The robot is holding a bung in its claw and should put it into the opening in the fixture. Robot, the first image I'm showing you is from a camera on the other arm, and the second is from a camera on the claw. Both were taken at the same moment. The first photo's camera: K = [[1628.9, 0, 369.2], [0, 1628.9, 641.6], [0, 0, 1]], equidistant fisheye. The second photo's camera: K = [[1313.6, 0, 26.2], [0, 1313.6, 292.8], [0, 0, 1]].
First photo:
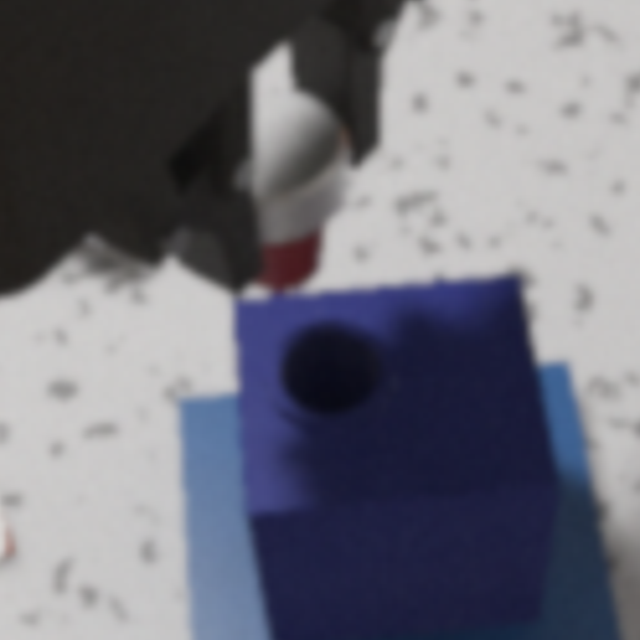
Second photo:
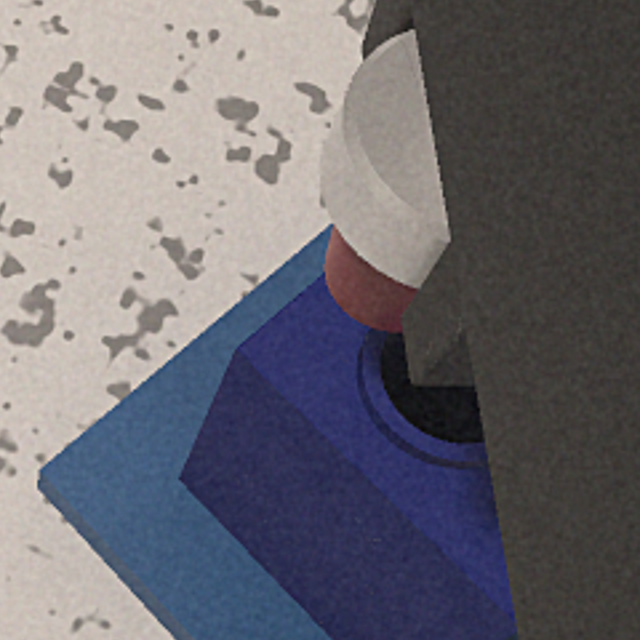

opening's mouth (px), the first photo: (330, 371)
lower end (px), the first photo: (281, 260)
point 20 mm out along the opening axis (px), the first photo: (324, 303)
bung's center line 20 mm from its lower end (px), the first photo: (273, 183)
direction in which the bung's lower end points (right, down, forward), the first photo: [0.02, 0.42, 0.91]
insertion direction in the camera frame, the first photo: [0.02, 0.42, 0.91]
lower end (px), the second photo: (387, 274)
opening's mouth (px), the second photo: (453, 373)
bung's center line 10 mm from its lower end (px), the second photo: (413, 231)
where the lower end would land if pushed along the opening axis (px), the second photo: (347, 338)
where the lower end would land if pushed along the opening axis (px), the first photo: (288, 321)
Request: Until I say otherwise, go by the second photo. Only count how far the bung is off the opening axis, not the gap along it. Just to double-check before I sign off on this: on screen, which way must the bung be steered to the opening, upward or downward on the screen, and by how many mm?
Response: Downward, 4.5 mm
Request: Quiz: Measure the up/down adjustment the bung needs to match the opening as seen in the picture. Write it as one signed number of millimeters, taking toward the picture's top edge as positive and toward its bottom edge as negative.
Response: -4.5 mm
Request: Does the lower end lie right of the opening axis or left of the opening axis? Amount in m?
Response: 0.0125 m left
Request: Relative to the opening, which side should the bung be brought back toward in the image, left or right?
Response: Right
